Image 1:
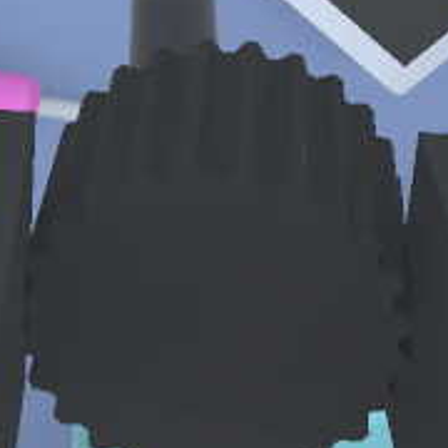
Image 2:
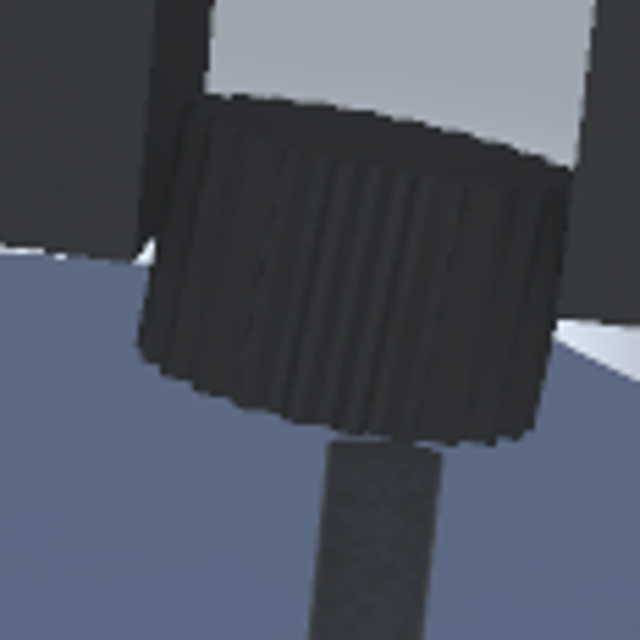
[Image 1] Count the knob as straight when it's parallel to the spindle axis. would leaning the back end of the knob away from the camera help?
yes
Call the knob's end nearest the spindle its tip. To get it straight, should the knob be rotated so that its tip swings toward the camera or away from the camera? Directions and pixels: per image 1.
Toward the camera
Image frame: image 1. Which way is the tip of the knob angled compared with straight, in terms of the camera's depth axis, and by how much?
Away from the camera, 4.1°
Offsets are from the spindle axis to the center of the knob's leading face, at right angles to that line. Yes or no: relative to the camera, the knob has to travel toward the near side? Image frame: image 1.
Yes
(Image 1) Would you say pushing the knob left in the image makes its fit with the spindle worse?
No
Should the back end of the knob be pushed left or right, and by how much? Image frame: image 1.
Right, 5.5°
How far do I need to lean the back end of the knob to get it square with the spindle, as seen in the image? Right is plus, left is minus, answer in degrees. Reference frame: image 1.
5.5°
